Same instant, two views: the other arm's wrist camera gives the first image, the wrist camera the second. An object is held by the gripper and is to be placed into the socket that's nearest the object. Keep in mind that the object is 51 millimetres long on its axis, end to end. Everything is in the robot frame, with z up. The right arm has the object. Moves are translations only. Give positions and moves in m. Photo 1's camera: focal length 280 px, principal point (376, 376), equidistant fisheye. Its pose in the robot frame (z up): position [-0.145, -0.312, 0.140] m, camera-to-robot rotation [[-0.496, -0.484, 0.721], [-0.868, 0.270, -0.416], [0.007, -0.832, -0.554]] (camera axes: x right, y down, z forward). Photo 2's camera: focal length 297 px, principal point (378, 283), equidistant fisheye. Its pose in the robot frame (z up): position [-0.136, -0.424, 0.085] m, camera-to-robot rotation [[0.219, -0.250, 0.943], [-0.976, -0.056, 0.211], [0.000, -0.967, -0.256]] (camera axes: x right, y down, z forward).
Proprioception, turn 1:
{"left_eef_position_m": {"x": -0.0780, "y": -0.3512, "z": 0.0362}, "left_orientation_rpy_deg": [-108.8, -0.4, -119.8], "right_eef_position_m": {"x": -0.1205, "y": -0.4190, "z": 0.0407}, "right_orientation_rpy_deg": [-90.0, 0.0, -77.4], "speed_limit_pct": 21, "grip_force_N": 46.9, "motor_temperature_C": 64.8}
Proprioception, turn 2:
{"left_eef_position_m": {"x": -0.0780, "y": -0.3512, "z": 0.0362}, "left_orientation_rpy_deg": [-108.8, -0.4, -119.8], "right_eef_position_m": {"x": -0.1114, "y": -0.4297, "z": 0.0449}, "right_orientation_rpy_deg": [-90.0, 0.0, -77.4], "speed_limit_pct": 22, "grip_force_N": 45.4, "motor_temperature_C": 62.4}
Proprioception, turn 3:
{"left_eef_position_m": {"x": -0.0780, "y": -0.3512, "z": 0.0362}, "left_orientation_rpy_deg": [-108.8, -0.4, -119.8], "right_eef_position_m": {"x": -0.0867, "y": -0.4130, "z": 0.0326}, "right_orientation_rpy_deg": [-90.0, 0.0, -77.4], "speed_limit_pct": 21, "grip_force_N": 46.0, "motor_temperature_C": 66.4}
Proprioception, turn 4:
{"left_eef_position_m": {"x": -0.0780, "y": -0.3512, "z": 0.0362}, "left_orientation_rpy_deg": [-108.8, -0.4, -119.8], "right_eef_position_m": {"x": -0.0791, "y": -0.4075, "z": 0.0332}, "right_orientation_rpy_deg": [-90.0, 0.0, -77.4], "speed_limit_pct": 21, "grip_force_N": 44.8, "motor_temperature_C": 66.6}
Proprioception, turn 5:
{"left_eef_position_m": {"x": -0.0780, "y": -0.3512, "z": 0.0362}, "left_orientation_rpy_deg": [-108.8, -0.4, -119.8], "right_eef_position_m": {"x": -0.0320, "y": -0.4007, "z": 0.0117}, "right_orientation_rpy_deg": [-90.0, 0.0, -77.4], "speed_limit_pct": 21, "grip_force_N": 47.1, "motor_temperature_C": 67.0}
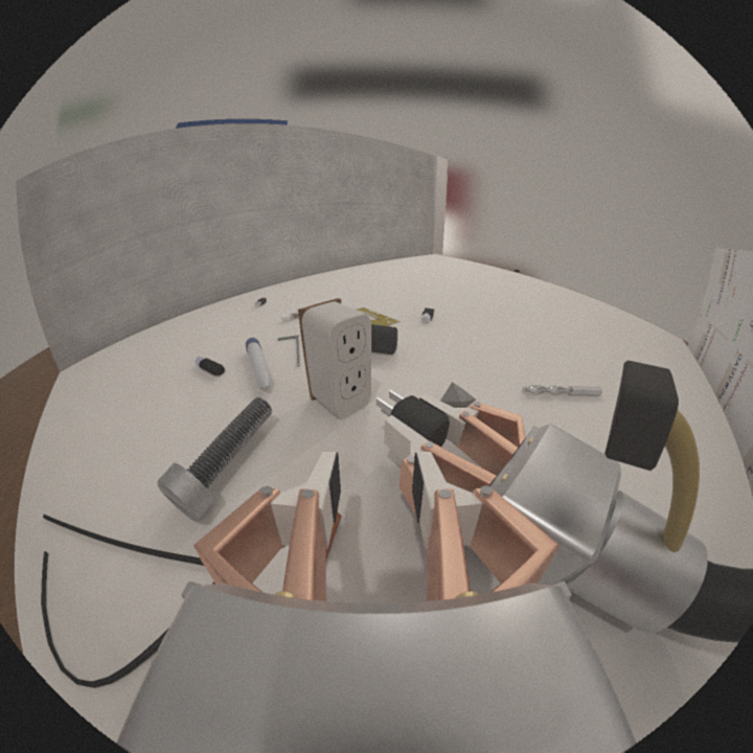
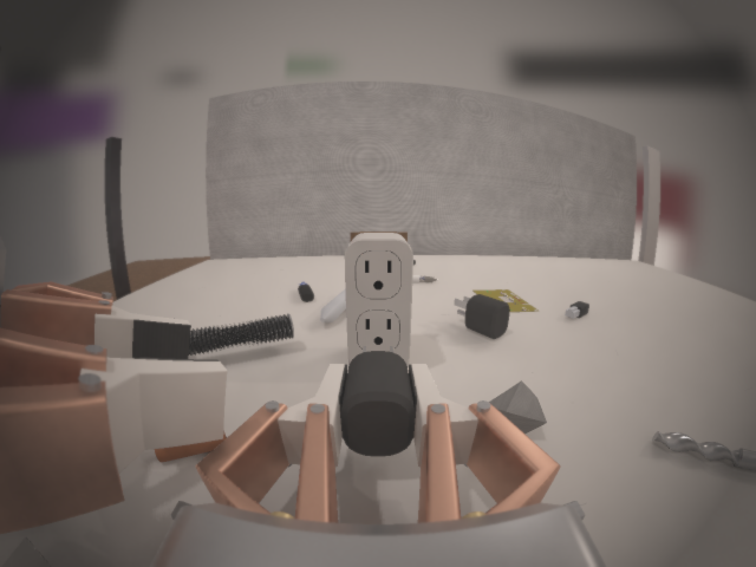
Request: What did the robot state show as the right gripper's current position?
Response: {"x": -0.0320, "y": -0.4007, "z": 0.0117}

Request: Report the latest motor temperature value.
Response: 67.0 C
